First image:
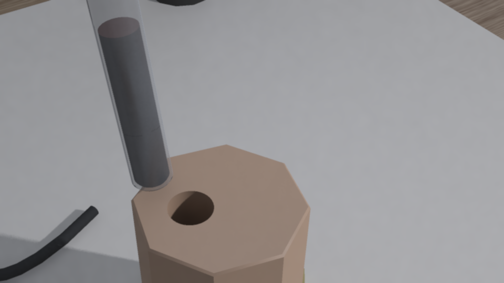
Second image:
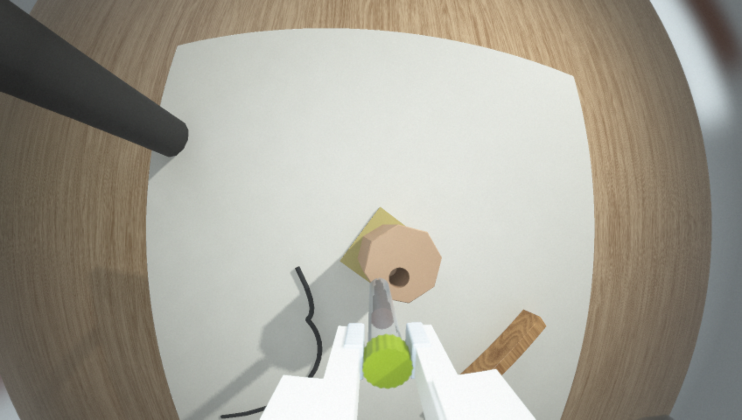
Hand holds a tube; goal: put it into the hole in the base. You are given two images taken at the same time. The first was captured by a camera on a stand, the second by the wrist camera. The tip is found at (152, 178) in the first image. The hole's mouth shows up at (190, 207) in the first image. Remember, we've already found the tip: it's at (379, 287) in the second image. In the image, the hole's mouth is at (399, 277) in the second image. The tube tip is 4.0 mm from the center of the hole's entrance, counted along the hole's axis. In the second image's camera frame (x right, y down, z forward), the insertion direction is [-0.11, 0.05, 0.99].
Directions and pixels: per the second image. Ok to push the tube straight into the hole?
No. Tilt the tube's rear end 6 degrees to the right and 3 degrees toward the top of the picture, pivoting on its tip. Move the tube 15.7 mm to the right and 5.7 mm toward the top of the picture. Then slide it straight in.
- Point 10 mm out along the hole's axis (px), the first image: (189, 187)
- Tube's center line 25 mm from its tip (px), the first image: (139, 121)
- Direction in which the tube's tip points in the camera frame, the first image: [0.08, 0.78, 0.62]
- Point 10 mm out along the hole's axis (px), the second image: (402, 280)
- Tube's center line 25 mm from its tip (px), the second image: (380, 297)
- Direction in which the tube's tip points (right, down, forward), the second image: [0.00, 0.00, 1.00]
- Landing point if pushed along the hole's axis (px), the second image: (378, 285)
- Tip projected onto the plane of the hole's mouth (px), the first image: (153, 186)
